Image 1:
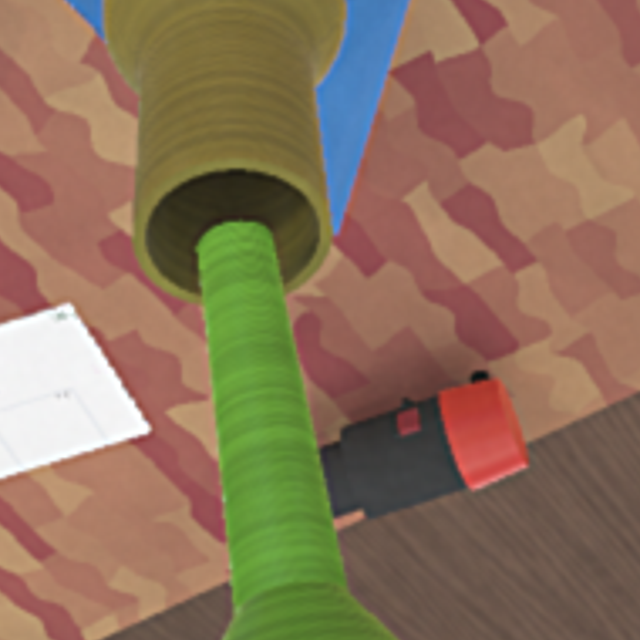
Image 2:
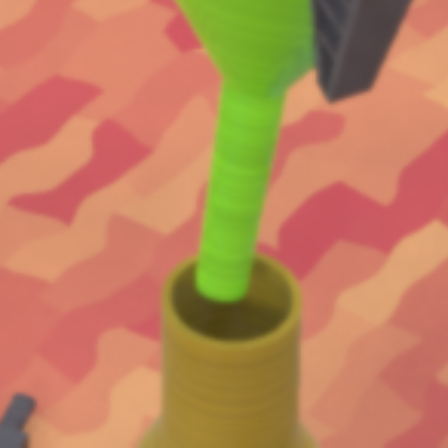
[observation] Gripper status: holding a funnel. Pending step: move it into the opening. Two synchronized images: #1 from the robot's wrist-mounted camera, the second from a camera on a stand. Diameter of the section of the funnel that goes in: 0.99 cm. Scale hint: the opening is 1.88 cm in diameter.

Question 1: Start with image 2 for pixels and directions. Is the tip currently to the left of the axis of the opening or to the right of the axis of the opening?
left
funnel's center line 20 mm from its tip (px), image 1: (263,421)
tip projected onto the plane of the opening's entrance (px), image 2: (221,299)
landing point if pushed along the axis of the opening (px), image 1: (234,224)
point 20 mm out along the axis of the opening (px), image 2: (233,201)
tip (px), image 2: (221,285)
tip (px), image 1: (235,244)

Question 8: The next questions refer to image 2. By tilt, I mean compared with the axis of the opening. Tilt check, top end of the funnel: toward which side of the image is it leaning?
Right
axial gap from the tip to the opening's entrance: 3.1 mm

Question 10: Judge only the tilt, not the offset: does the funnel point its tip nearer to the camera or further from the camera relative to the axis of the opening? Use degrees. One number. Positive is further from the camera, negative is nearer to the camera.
-9.4
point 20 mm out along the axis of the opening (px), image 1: (238,385)
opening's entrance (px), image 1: (233,236)
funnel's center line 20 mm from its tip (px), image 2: (239,176)
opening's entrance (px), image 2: (231,297)
